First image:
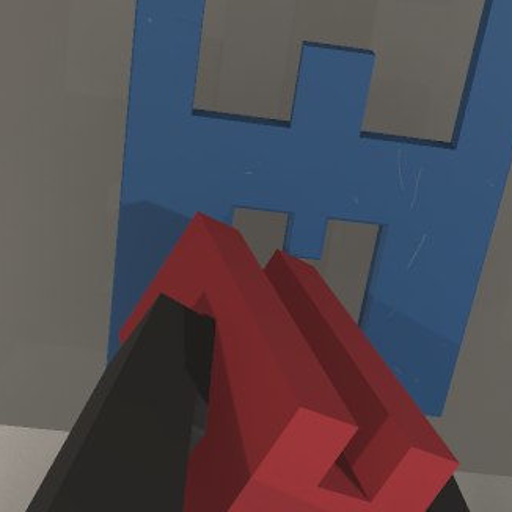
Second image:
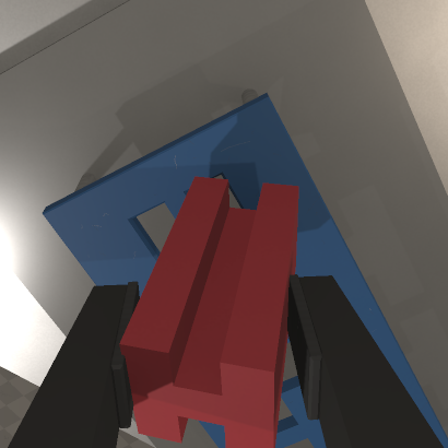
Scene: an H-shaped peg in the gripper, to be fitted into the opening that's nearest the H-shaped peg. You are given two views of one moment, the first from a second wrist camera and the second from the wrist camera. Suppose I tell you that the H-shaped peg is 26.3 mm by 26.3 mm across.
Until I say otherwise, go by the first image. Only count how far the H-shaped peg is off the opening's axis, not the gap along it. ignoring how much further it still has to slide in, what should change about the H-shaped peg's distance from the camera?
make it farther
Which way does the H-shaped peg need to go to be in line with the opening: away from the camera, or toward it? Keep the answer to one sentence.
It needs to go away from the camera.
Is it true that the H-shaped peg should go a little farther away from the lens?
Yes
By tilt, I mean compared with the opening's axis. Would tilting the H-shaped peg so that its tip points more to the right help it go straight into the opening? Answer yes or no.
yes
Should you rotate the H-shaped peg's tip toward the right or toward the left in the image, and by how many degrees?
Toward the right, 17°
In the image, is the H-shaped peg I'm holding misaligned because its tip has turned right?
No
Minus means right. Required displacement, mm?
-14.6 mm
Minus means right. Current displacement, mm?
14.6 mm
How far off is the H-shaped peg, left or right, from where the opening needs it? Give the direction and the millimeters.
14.6 mm left
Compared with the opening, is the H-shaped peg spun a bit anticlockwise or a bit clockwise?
clockwise
